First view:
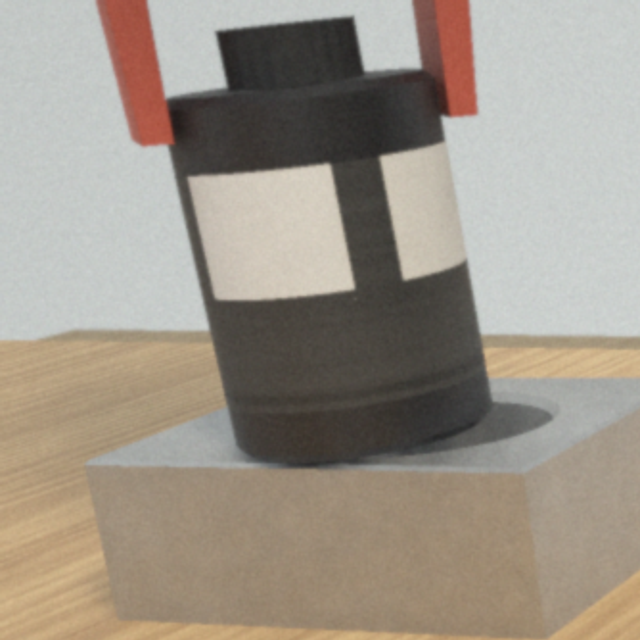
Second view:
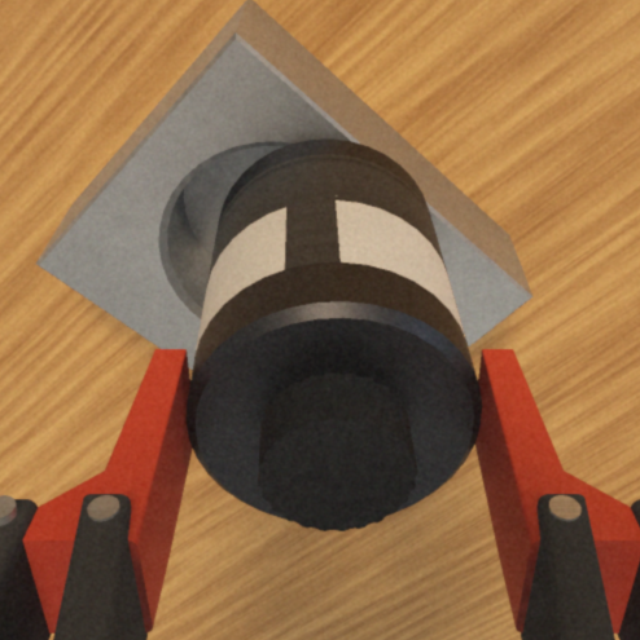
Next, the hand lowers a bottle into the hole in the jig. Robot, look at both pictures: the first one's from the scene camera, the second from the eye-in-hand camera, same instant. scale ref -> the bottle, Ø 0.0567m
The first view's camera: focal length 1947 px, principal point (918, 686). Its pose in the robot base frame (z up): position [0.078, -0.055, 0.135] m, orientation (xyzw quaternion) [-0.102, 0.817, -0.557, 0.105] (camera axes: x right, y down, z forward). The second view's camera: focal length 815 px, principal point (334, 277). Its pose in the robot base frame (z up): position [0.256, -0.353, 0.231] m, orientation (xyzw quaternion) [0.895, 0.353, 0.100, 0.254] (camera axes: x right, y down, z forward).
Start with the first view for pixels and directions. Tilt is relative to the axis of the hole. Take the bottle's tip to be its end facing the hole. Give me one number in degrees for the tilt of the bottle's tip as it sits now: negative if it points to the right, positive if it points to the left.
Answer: -2°
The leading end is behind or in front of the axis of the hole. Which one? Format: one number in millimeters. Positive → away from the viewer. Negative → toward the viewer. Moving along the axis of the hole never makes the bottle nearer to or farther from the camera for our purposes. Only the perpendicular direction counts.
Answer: -8
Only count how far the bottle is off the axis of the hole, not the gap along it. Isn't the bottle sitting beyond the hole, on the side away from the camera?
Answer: No
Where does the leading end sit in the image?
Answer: (367, 431)
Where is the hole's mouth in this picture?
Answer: (420, 423)
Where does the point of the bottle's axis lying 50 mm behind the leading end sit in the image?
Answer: (322, 205)
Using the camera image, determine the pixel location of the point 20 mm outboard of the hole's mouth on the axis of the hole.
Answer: (407, 336)
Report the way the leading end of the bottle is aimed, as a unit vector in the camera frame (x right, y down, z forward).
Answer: [0.10, 0.93, 0.36]
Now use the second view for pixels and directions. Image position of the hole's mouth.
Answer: (276, 251)
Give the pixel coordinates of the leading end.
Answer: (325, 234)
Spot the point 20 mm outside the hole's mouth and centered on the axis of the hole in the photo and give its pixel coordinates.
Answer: (272, 290)
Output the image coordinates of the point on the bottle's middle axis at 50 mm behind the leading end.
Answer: (331, 348)
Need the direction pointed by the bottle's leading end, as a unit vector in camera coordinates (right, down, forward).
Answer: [-0.04, -0.54, 0.84]
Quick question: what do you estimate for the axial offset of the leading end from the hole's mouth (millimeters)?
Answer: 1 mm
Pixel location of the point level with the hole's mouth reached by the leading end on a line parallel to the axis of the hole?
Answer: (325, 232)
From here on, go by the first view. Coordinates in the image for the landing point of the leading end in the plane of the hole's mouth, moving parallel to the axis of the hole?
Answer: (368, 436)
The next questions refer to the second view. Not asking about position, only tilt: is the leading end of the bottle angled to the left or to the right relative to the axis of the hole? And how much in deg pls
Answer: Left, 2 deg
